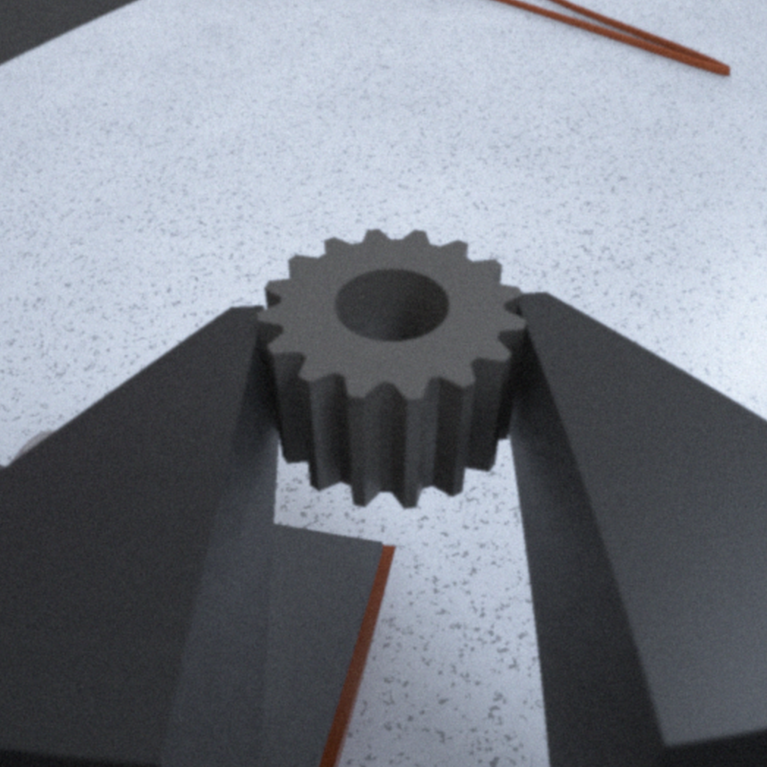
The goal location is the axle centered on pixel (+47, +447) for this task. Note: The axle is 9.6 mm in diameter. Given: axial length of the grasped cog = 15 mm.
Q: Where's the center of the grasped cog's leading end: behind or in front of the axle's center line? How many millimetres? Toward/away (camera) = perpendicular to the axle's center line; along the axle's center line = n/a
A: 8.7 mm in front
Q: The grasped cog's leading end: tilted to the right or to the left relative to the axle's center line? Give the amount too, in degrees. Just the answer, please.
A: 1° right
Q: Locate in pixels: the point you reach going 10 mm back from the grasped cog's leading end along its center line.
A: [391, 341]
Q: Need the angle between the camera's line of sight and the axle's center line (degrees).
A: 49
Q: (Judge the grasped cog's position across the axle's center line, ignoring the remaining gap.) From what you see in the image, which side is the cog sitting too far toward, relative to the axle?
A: The right
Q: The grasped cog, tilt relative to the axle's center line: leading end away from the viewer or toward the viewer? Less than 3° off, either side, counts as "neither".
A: Away
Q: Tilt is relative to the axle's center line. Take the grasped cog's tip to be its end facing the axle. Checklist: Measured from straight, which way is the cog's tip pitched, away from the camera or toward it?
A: The tip is pitched 4° away from the camera.
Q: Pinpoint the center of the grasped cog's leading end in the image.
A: [391, 414]
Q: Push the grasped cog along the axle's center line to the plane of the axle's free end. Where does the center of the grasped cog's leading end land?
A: [391, 439]
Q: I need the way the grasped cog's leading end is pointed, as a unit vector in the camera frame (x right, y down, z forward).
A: [0.07, 0.76, 0.64]
